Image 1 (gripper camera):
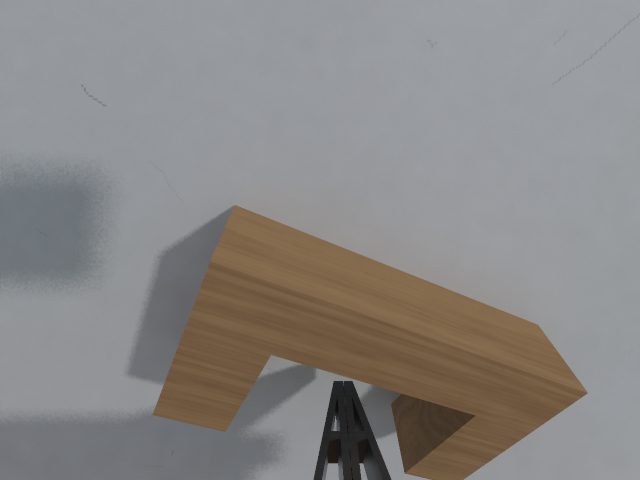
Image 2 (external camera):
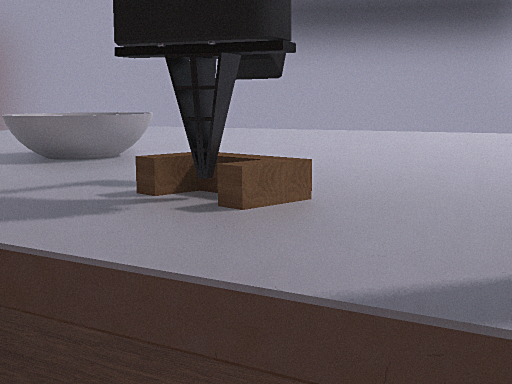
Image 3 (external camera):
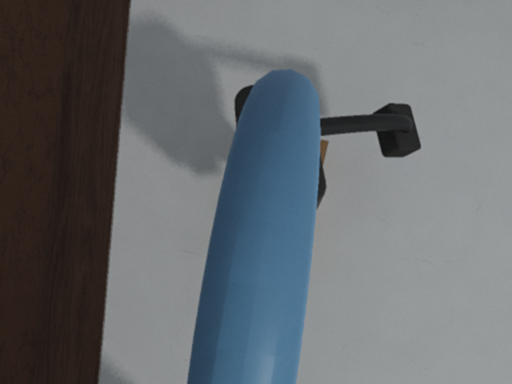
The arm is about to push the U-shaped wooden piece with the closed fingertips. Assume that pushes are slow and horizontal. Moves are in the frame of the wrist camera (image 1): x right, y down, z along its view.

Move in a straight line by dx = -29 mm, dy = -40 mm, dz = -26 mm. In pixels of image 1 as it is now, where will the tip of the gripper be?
(235, 273)

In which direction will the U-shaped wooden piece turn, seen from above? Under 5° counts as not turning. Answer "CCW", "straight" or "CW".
CW
